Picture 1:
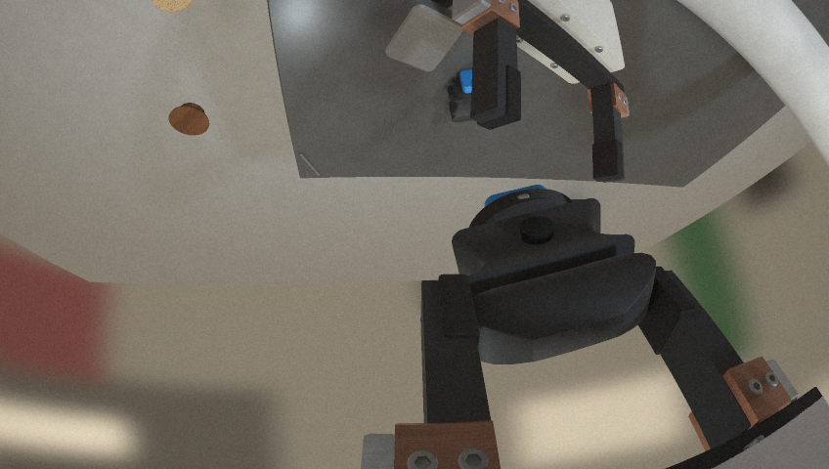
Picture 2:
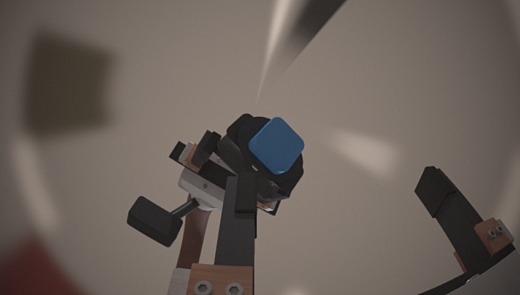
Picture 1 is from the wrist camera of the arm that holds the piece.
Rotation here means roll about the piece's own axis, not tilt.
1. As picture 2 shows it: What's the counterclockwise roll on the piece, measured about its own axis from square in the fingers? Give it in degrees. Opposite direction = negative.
-15
